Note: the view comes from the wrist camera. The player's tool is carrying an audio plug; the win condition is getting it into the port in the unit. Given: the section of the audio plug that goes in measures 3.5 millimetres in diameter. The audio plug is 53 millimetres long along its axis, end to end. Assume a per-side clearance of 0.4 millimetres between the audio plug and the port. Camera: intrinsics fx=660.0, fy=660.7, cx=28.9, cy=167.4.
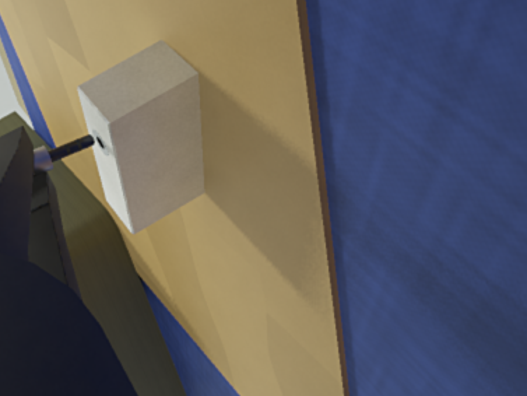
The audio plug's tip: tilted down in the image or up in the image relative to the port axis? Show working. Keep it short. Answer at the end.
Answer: Tip at (93, 139)
10 mm back along its center line: (60, 152)
If it were straight, that would be at (62, 156)
The difference has a component of 4.4 px up in the image
At about 3.56 px/mm, that's 4.4 / 3.56 = 1.2 mm
Its tail end leans asin(1.2 / 10) = 7° that way, so its tip points down in the image
=> Down
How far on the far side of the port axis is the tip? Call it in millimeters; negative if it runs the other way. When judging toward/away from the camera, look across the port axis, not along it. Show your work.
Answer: Tip at (93, 139), port at (100, 142)
Gap along the axis ≈ 1.5 mm
Pushed straight in, it lands at (97, 136)
Its miss has a component of 0.6 px closer to the camera
Scale that way ≈ 0.79 px/mm
Offset = 0.6 / 0.79 = 0.8 mm
=> -0.8
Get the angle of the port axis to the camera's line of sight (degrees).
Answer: 77 degrees
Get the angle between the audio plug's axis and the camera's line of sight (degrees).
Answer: 75 degrees
